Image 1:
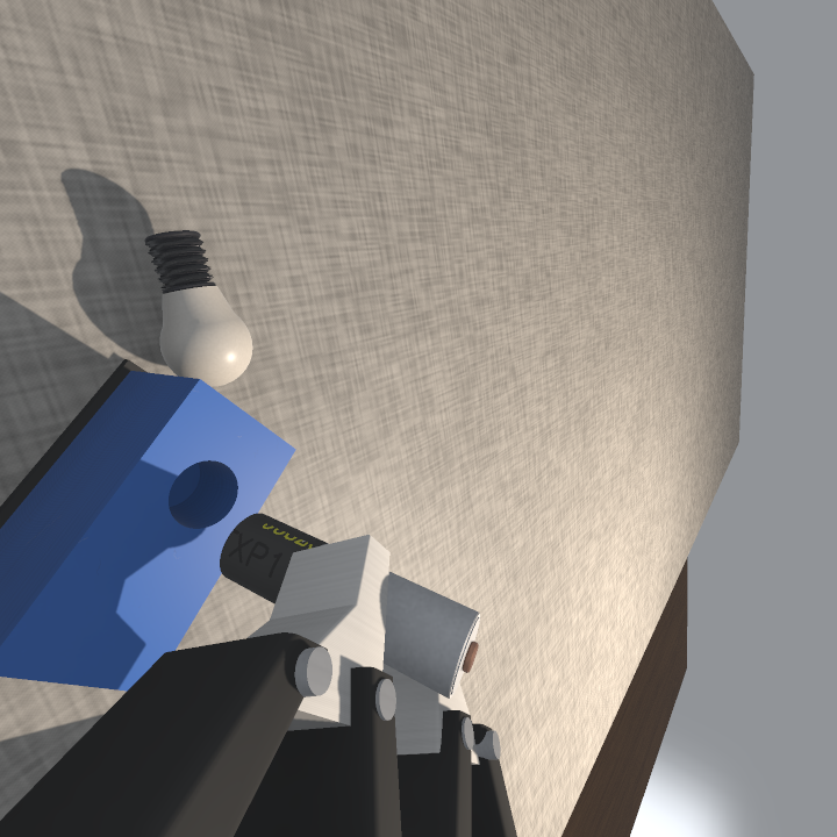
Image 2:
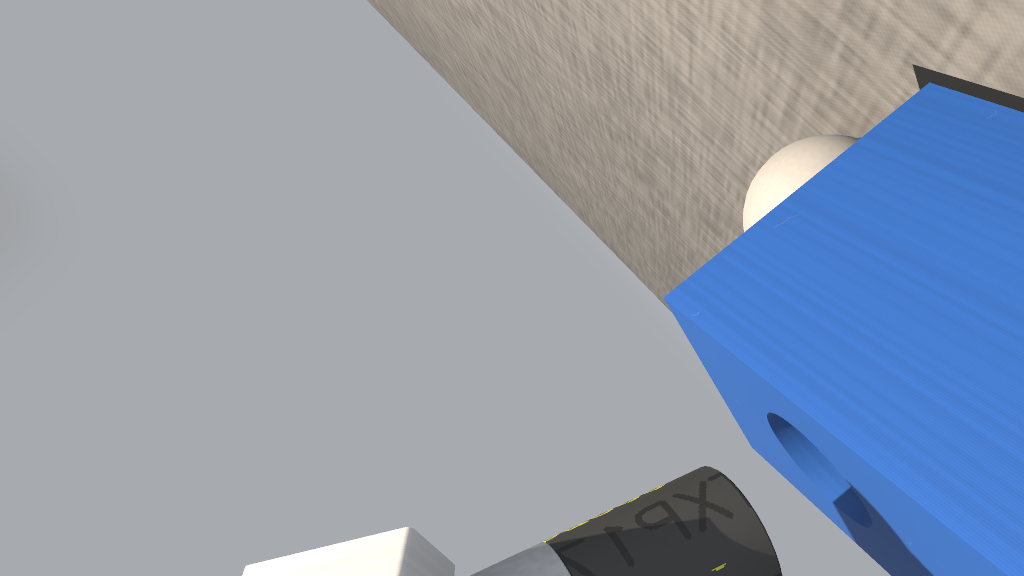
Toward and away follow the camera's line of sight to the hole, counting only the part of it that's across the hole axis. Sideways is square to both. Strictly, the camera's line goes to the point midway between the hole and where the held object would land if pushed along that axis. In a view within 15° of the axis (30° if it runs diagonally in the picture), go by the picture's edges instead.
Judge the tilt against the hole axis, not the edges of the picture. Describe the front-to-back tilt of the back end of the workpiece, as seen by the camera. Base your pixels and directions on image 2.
Leaning toward the camera
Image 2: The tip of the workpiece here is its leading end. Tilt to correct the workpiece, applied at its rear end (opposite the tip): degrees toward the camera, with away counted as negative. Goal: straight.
-16°
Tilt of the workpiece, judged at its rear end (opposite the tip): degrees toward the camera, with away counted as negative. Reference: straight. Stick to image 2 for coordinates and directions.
16°
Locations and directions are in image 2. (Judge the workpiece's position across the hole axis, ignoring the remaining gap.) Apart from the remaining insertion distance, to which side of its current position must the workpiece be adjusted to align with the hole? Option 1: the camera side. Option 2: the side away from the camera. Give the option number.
2
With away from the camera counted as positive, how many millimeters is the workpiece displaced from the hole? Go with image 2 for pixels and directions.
-9.4 mm
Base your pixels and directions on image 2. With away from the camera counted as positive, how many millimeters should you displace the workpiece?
9.4 mm
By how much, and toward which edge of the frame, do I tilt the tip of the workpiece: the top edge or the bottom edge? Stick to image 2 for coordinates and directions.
12° toward the top edge
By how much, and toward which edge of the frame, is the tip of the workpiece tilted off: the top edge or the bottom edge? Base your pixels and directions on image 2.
12° toward the bottom edge
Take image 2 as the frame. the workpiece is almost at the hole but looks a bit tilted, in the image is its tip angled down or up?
its tip is angled down.
